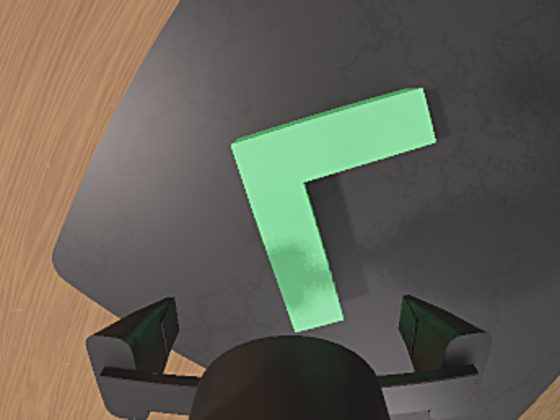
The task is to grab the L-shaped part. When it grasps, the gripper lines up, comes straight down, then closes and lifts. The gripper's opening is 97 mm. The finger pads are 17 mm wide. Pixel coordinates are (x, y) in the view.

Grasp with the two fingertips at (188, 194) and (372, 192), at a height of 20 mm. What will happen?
It's held firmly, and lifts cleanly.
